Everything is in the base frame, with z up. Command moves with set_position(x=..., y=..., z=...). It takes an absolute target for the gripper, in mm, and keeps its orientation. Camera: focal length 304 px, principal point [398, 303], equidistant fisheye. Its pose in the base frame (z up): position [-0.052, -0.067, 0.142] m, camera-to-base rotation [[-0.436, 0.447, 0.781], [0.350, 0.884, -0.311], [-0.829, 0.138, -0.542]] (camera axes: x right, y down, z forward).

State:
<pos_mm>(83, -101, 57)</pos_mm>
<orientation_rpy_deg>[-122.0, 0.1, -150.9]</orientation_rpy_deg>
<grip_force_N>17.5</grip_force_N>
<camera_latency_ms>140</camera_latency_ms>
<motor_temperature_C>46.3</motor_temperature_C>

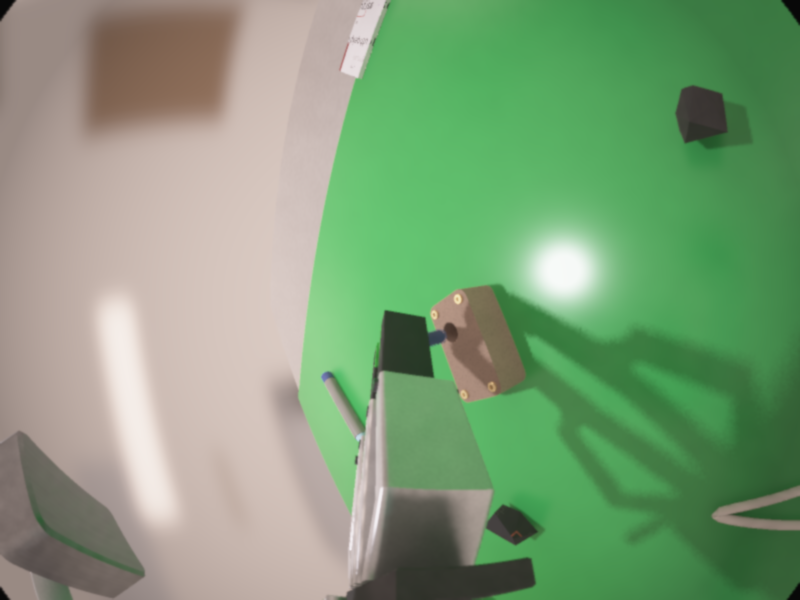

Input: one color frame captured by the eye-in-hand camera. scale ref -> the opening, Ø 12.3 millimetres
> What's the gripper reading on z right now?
57
